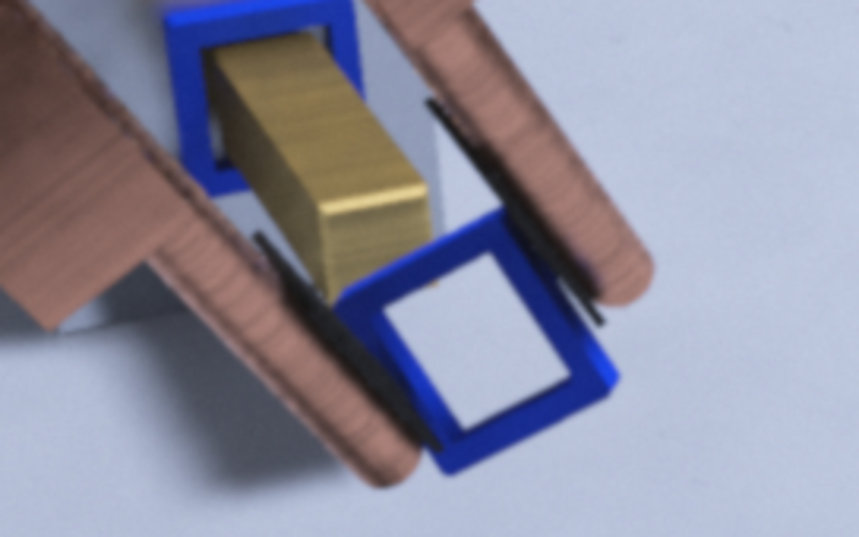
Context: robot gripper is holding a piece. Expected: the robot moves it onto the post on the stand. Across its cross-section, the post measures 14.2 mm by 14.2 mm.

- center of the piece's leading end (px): [482, 334]
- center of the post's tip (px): [380, 249]
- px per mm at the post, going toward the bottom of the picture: 7.3
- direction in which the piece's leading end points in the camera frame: [0.21, -0.48, 0.85]
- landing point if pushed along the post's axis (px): [408, 233]
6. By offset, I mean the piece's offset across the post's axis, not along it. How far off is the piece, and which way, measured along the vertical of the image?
1.5 mm toward the top
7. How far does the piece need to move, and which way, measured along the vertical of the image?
1.5 mm toward the bottom
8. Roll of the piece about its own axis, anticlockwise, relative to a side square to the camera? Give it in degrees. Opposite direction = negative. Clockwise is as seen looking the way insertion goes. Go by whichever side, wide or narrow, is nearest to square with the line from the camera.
-22.3
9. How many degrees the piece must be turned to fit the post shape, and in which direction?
29.5° clockwise
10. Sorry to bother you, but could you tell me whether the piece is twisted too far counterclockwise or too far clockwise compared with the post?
Counterclockwise
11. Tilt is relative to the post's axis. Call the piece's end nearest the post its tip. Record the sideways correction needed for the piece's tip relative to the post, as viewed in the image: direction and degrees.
Left, 34.2°
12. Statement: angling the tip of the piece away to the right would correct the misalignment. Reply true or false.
false
